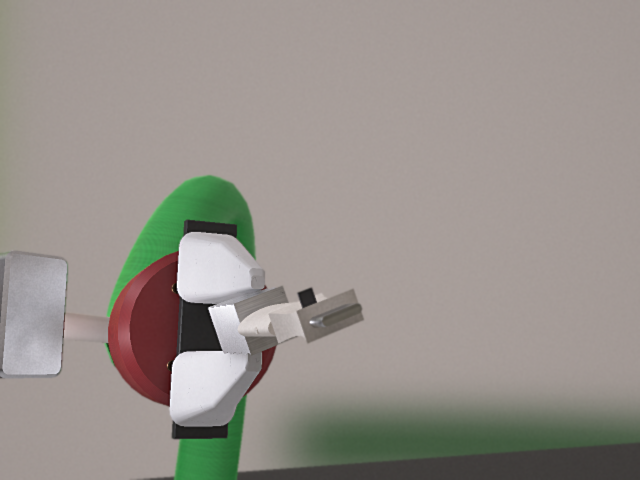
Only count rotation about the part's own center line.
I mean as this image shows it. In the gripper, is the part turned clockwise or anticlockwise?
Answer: anticlockwise
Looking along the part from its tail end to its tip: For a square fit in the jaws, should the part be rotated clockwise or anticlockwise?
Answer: anticlockwise
